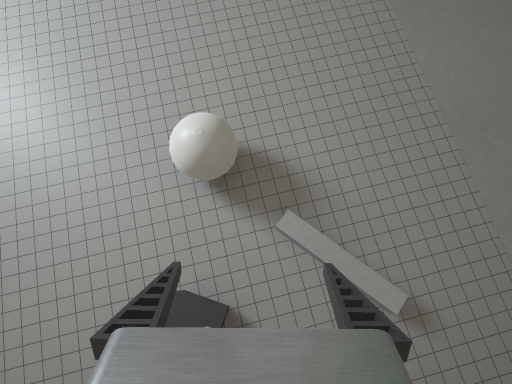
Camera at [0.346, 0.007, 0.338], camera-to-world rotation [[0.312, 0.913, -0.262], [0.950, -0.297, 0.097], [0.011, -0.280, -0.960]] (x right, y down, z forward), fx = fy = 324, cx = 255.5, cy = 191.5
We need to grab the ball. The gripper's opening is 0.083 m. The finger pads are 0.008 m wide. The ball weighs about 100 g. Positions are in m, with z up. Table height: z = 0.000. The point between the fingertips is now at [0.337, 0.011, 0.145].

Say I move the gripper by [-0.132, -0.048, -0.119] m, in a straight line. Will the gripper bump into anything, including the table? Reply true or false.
true
